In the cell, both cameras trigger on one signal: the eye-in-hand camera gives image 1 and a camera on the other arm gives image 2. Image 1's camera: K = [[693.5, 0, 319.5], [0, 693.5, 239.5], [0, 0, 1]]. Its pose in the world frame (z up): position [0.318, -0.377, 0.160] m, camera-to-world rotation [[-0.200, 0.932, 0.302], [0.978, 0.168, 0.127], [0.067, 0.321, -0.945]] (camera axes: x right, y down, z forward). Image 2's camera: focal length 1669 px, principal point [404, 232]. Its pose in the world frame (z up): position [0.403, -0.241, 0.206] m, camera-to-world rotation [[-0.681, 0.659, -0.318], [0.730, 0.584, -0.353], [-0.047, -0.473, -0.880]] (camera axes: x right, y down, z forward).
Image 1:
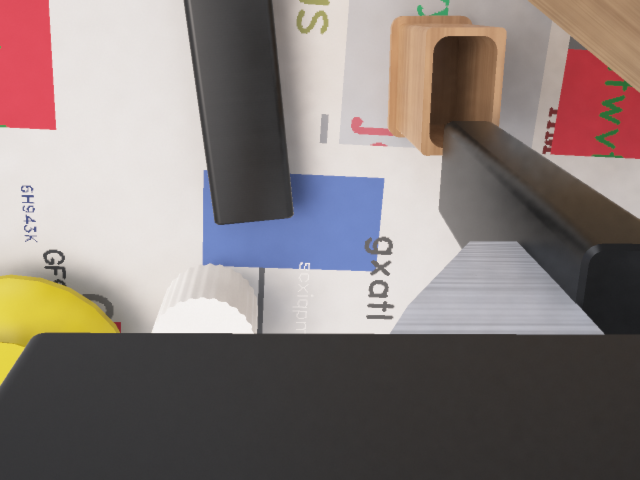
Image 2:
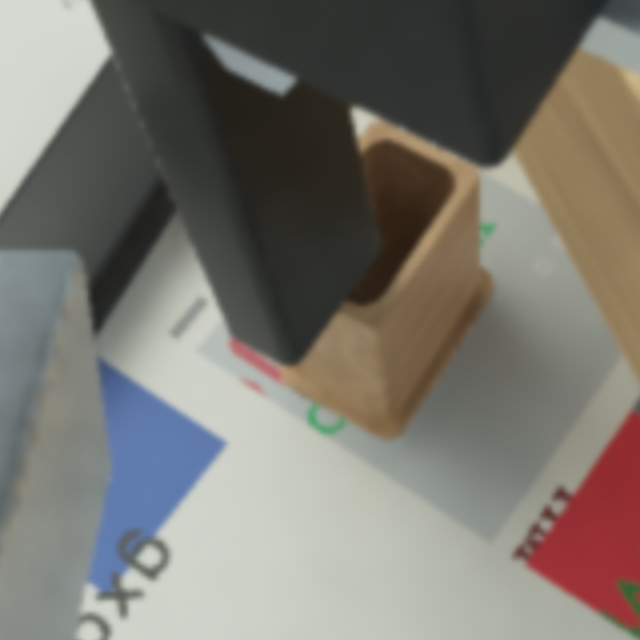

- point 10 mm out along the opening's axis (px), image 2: [369, 185]
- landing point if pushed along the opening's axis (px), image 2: [311, 311]
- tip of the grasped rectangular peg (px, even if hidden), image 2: [306, 288]
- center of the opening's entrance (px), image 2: [374, 220]
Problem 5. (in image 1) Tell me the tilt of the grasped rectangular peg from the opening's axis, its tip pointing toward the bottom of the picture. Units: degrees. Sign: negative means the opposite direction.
0
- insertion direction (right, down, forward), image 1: [-0.07, -0.32, 0.94]
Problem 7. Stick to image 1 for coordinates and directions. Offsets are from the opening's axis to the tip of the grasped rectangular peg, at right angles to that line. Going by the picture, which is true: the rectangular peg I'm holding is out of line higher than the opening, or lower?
lower
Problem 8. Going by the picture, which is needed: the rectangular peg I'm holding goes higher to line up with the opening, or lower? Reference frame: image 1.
higher
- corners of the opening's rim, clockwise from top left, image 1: [434, 35], [498, 35], [489, 147], [428, 148]
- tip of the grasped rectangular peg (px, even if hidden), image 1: [466, 169]
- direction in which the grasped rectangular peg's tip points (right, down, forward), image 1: [-0.01, -0.32, 0.95]
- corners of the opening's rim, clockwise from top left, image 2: [377, 131], [465, 175], [371, 314], [280, 266]
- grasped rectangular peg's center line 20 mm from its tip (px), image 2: [282, 213]
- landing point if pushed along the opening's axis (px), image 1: [458, 163]
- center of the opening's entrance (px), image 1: [462, 93]
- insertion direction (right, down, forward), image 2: [0.05, 0.47, 0.88]
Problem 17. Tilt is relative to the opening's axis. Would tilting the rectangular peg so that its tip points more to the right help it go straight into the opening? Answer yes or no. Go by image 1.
no
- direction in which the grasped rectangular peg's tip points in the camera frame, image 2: [0.10, 0.50, 0.86]
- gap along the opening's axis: 7 mm
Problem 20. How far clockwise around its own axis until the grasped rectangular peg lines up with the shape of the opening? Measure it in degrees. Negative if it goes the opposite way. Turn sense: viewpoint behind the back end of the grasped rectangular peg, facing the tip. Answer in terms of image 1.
-1
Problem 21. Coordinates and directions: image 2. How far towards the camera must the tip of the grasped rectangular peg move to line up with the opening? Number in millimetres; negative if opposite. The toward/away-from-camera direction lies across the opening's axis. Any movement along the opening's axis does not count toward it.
-13
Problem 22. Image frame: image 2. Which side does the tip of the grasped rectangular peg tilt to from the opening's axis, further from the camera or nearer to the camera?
nearer
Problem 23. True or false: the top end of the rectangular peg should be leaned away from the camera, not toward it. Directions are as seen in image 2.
False
